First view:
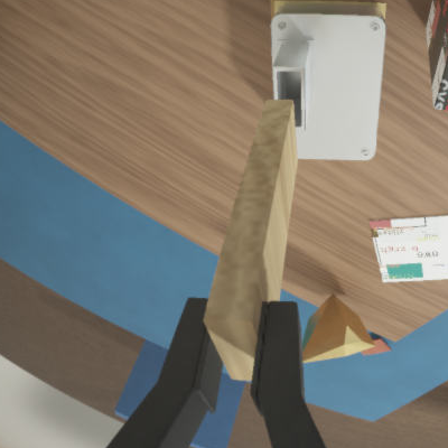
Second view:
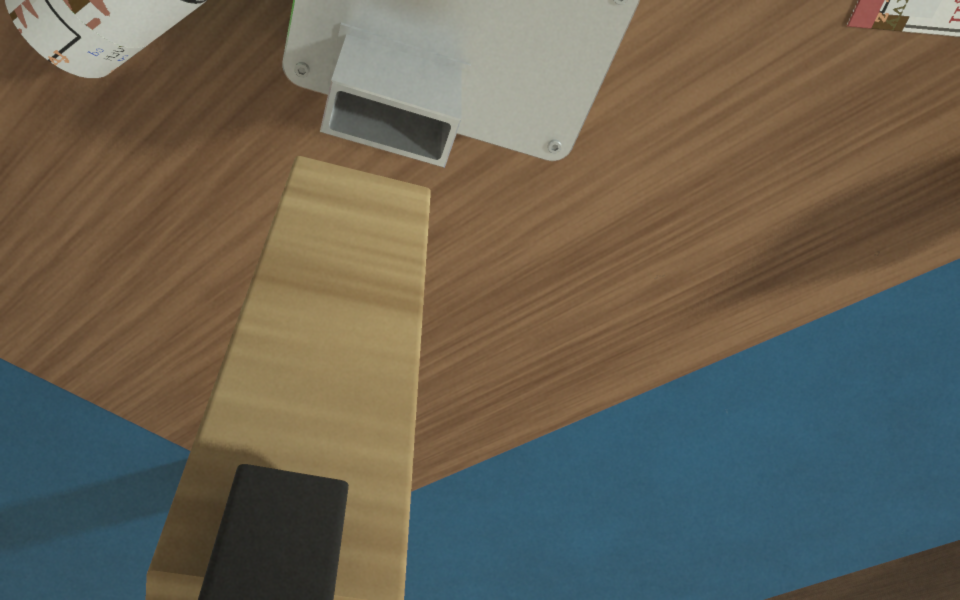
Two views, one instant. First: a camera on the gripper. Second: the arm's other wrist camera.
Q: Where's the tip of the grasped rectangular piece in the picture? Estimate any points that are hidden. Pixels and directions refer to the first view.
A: [282, 132]
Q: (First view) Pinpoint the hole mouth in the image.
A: [289, 100]
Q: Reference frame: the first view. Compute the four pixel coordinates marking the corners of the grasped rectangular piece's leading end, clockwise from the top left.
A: [265, 99], [293, 99], [297, 163], [272, 163]
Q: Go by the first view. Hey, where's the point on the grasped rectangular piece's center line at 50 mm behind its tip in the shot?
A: [262, 228]
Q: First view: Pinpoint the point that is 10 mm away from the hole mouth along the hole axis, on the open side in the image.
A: [287, 110]
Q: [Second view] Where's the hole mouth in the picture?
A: [390, 126]
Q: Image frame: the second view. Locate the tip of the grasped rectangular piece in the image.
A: [359, 192]
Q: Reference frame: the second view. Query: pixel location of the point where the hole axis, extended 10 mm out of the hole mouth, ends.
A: [386, 146]
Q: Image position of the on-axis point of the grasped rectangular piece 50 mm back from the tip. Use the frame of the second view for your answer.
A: [324, 364]
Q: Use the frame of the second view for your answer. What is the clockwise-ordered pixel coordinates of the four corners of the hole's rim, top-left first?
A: [336, 89], [452, 124], [439, 161], [327, 128]
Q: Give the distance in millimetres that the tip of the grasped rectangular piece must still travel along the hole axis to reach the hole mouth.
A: 34.2 mm
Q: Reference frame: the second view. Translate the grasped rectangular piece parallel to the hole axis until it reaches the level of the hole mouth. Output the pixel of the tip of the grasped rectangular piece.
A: [375, 117]
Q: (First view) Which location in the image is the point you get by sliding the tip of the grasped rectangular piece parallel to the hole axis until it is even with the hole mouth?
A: [291, 92]
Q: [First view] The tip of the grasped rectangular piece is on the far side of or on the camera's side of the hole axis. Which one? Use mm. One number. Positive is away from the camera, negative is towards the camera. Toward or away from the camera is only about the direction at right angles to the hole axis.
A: -4.1
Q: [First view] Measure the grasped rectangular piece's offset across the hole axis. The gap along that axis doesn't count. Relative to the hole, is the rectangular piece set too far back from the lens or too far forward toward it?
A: Too far forward toward the lens, 4.1 mm.
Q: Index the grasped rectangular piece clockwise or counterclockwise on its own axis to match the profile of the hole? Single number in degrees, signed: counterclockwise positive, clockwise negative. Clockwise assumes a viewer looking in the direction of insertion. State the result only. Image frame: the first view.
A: -2
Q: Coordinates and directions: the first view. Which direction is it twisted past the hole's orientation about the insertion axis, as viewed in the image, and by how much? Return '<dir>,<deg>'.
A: counterclockwise,2
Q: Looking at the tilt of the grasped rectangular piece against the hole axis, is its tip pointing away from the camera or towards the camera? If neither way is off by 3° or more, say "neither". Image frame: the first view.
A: neither
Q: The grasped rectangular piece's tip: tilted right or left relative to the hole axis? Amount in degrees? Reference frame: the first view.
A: 0°
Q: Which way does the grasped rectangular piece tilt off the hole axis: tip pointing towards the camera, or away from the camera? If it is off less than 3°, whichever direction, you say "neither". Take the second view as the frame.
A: neither
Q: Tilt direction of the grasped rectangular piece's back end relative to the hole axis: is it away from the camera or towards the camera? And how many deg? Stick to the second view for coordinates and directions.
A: 0°
